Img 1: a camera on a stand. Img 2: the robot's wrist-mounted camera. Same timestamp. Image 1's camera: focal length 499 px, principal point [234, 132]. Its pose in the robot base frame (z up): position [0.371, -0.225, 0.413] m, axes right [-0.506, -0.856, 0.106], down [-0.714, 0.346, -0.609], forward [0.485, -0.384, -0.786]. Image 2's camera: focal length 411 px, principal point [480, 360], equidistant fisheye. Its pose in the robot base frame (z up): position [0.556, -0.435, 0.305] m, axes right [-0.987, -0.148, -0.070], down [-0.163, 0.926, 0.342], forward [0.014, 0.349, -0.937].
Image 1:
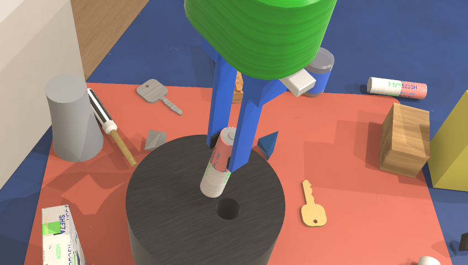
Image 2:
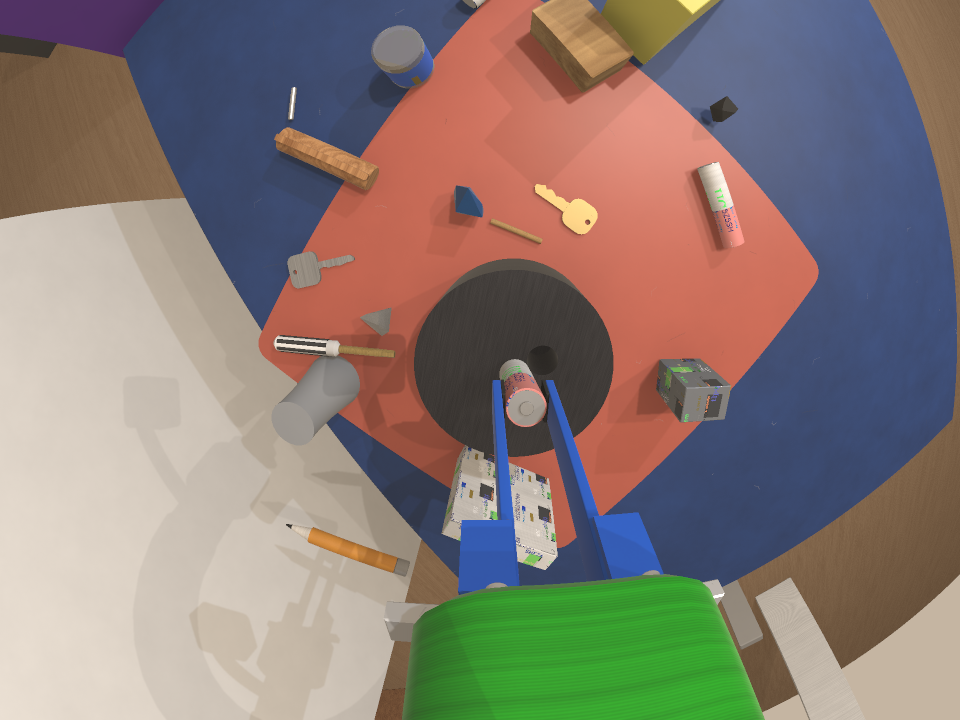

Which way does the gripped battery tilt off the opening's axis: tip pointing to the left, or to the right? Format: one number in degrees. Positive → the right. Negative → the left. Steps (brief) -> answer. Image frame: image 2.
Tip at [514, 374]
50 mm back along its center line: [523, 398]
If it were straight, that would be at [515, 412]
The difference has a component of 9.4 px to the right
At about 2.08 px/mm, that's 9.4 / 2.08 = 4.5 mm
Its back end leans asin(4.5 / 50) = 5° that way, so its tip points to the left
So: -5
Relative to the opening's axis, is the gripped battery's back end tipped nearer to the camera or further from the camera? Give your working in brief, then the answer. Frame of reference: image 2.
Tip at [514, 374]
50 mm back along its center line: [523, 398]
If it were straight, that would be at [515, 412]
The difference has a component of 12.8 px nearer to the camera
At about 1.86 px/mm, that's 12.8 / 1.86 = 6.9 mm
Its back end leans asin(6.9 / 50) = 8° that way, so its tip points further from the camera
So: nearer
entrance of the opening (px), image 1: [228, 208]
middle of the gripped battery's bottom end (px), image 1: [211, 187]
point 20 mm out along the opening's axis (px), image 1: [230, 195]
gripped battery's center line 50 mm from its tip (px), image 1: [227, 149]
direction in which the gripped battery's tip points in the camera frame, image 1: [-0.26, 0.62, 0.74]
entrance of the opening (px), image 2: [542, 360]
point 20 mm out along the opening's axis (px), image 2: [545, 372]
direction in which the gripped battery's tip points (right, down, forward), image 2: [0.00, -0.20, 0.98]
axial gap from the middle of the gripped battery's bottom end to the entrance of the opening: 12.5 mm
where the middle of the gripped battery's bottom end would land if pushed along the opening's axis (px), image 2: [514, 366]
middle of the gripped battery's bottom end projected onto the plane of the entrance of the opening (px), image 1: [210, 195]
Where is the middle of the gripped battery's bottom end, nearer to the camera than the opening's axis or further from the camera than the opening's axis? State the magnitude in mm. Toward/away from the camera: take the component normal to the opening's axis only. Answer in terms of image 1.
further, 8.8 mm
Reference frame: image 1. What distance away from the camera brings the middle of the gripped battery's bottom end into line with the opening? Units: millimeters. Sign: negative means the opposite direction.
-8.8
